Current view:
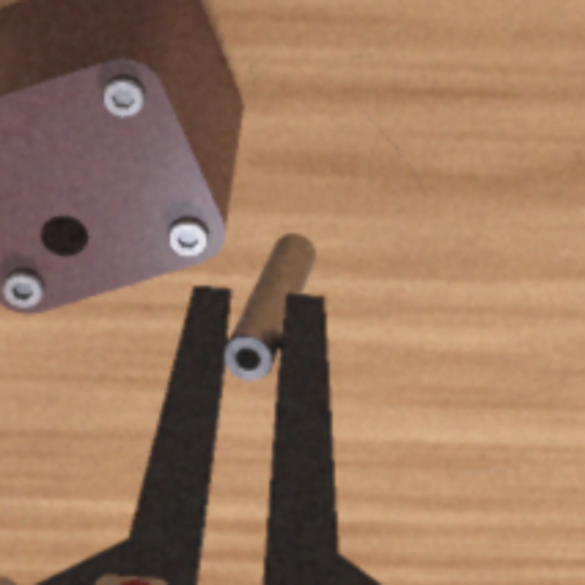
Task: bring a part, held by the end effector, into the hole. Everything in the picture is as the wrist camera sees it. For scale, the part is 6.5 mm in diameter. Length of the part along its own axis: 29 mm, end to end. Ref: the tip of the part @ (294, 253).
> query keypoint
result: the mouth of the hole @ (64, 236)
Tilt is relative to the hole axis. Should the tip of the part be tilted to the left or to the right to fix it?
The tip should be tilted to the left.

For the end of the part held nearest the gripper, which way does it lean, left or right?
left

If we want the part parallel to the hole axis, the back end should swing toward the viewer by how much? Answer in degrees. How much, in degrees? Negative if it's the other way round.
-4

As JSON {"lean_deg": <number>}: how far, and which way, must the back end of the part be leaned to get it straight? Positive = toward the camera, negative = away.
{"lean_deg": -4}

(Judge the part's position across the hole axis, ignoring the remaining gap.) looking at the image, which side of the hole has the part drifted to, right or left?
right

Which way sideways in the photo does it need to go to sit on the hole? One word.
left

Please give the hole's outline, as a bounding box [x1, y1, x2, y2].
[40, 215, 88, 256]

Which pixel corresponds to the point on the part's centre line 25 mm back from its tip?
(254, 343)

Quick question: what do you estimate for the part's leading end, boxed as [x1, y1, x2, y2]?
[273, 233, 316, 273]

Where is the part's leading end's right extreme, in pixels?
(315, 259)

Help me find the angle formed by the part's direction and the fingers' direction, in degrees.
12 deg

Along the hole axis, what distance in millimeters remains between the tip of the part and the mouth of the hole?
3.8 mm

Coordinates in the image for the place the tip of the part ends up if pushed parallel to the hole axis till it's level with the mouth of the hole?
(295, 239)
